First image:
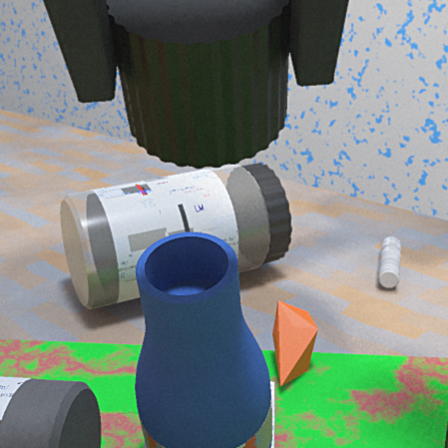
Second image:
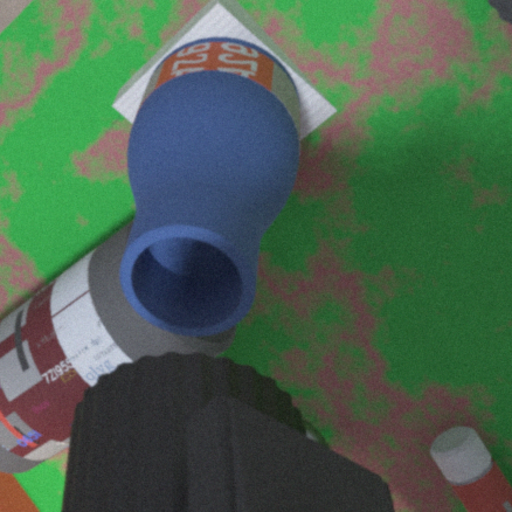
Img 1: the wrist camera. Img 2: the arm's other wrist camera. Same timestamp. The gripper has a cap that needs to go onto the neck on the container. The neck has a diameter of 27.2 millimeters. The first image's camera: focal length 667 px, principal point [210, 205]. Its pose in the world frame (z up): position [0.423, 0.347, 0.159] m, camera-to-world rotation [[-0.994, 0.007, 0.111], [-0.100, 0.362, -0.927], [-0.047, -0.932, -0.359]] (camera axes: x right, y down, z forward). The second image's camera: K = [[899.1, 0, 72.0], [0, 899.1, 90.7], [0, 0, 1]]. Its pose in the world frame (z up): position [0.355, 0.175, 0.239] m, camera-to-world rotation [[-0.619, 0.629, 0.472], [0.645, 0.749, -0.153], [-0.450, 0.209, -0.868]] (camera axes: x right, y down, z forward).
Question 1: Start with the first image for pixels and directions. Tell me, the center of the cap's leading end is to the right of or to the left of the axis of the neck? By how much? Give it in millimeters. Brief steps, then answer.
Leading end at [207, 113], neck at [186, 264]
Gap along the axis ≈ 45.3 mm
Pushed straight on, it lands at [220, 262]
Its miss has a component of 34.2 px to the right
Scale that way ≈ 3.81 px/mm
Offset = 34.2 / 3.81 = 9.0 mm
=> Right, 9.0 mm

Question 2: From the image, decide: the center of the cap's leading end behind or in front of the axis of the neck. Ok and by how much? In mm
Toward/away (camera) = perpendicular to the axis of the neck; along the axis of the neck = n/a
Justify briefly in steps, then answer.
The first image: leading end at [207, 113], neck at [186, 264]
The second image: leading end at [187, 435], neck at [186, 284]
Let g be the gap along the axis, d the offset away from the first image's camera, and s the offset to the right in the first image
s ≈ 9.0 mm
In the first image it looks 32.1 mm out along the axis: 0.73 g + 0.69 d - 0.02 s = 32.1
In the second image it looks 4.5 mm across the axis (right is positive): -0.91 d + 0.41 s = 4.5
Solving: g = 45.1 mm, d = -0.9 mm
=> In front, 0.9 mm

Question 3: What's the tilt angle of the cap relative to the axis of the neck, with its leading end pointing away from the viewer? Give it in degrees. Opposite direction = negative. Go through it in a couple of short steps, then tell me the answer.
If it were straight, the cap would be seen about 59° from end-on
It's seen about 51° from end-on
Its rear end leans 59 - 51 = 8° toward the viewer, so its leading end points away from the viewer
=> 8
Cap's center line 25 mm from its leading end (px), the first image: [199, 12]
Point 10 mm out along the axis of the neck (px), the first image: [182, 235]
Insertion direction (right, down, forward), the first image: [0.07, 0.78, 0.62]
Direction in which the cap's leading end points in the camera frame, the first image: [0.05, 0.68, 0.73]
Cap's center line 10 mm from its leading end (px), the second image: [187, 494]
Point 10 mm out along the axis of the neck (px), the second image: [179, 316]
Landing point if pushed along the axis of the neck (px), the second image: [215, 257]
